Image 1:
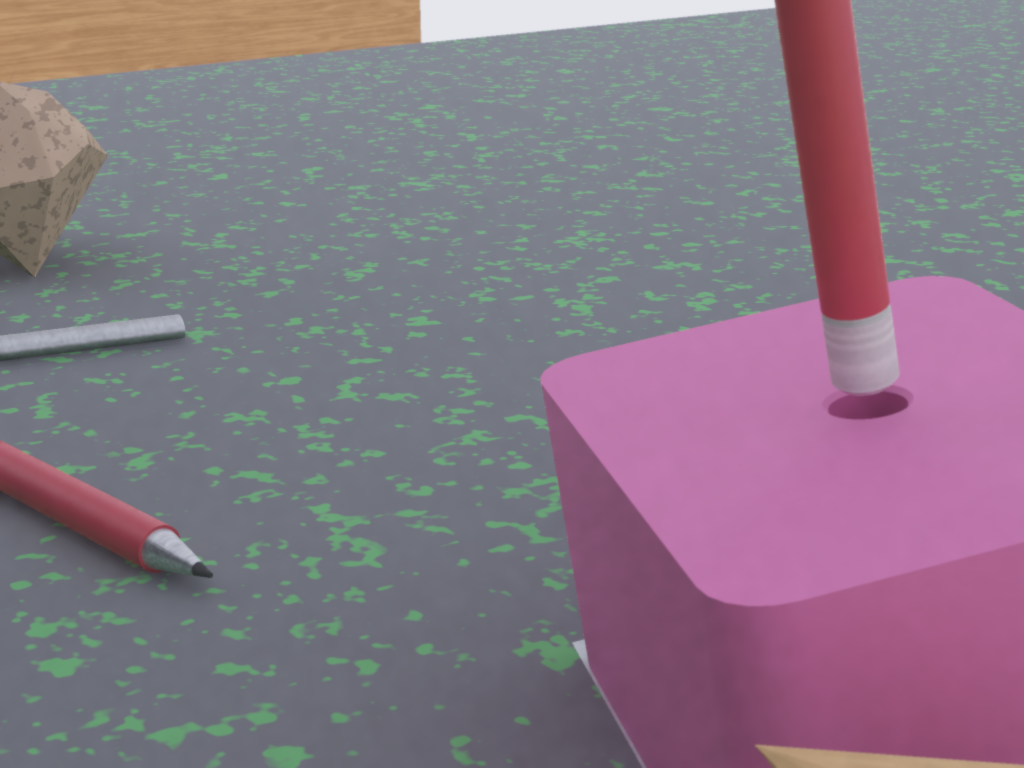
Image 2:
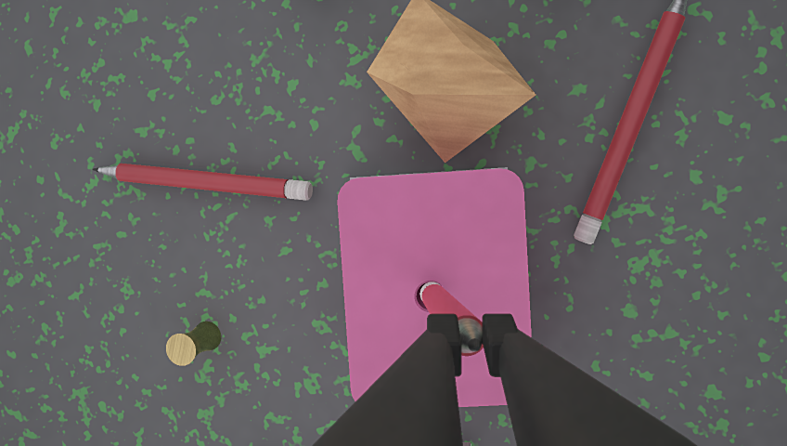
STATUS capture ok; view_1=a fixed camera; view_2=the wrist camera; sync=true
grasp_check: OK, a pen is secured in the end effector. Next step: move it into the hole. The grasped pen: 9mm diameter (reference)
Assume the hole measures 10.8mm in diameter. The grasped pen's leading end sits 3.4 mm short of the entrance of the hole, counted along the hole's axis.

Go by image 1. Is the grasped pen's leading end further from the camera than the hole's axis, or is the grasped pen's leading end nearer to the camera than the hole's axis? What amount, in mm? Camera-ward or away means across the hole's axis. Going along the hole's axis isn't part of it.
Nearer, 1.8 mm

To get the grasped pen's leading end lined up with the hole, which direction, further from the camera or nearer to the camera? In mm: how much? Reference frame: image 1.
Further, 1.8 mm

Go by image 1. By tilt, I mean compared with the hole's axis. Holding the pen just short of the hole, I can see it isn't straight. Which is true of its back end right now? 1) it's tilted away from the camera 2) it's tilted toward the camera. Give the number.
2

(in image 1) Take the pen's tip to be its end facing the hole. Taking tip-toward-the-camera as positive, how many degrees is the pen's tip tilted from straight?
-6 degrees

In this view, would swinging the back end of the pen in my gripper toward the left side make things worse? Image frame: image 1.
Yes

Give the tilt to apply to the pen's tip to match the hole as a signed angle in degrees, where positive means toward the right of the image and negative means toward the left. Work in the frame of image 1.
-2°
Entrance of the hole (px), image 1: (867, 401)
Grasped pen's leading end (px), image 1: (866, 383)
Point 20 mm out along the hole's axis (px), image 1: (853, 261)
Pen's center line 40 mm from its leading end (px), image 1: (826, 100)
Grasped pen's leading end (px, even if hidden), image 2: (431, 293)
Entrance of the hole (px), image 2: (430, 296)
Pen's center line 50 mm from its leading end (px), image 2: (444, 309)
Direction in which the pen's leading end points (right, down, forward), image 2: [-0.02, 0.02, 1.00]
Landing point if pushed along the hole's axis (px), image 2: (431, 292)
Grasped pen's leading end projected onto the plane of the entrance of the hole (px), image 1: (868, 406)
